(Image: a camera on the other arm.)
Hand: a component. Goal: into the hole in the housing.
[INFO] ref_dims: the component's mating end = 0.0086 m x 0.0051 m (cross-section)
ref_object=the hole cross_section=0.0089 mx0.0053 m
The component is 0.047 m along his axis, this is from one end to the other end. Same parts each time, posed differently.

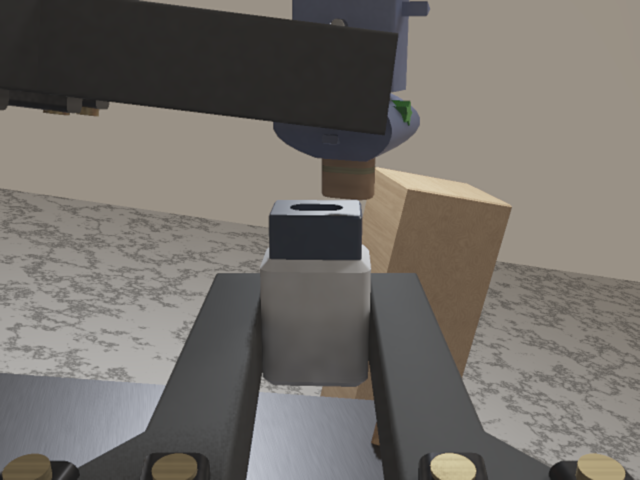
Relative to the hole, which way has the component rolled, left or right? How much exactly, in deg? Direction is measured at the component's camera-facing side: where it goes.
21 degrees left
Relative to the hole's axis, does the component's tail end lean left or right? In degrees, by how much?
0 degrees
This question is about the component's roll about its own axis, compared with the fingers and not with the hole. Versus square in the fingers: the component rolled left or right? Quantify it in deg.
22 degrees left
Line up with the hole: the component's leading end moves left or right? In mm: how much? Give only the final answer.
5.1 mm left
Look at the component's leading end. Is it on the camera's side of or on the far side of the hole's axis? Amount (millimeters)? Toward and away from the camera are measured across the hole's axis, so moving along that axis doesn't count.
2.3 mm to the camera's side
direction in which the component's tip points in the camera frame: [0.00, 0.96, 0.28]

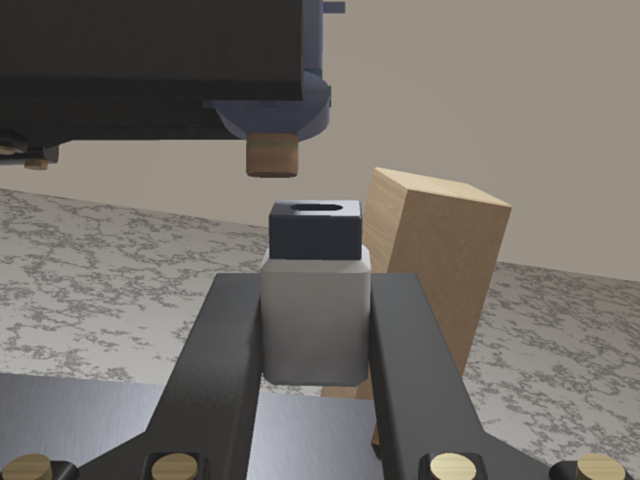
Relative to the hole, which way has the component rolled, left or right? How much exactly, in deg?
1 degree right
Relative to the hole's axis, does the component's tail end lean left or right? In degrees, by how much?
1 degree right
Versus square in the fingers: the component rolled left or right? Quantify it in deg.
0 degrees
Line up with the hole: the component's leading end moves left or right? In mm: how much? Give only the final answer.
7.3 mm right
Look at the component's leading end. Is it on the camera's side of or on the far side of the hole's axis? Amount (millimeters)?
0.9 mm to the far side
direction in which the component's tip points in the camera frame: [-0.01, 1.00, -0.10]

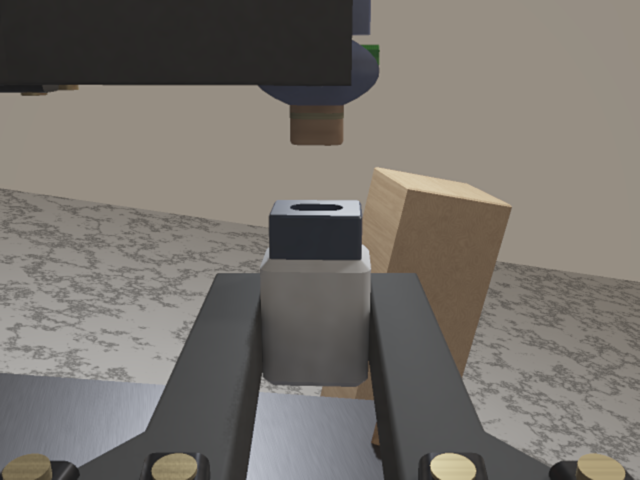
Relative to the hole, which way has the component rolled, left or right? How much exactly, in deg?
0 degrees
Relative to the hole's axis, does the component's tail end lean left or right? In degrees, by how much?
0 degrees
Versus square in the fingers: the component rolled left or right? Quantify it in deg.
0 degrees
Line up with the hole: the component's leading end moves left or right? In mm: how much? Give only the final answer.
0.0 mm
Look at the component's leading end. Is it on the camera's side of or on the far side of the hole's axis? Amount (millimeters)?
0.0 mm
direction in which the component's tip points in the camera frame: [0.00, 0.96, 0.28]

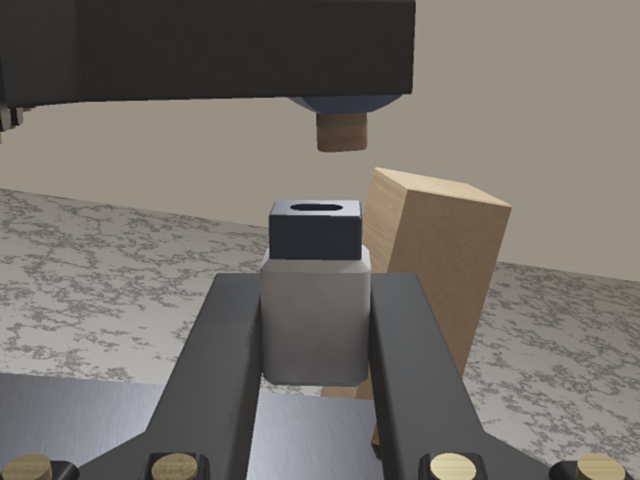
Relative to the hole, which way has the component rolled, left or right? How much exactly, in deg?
18 degrees right
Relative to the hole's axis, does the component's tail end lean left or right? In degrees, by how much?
2 degrees left
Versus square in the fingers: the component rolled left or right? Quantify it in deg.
2 degrees left
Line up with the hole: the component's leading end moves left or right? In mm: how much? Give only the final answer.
4.2 mm left
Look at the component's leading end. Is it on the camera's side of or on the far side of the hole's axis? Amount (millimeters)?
5.9 mm to the far side
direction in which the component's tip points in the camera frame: [0.03, 0.96, 0.27]
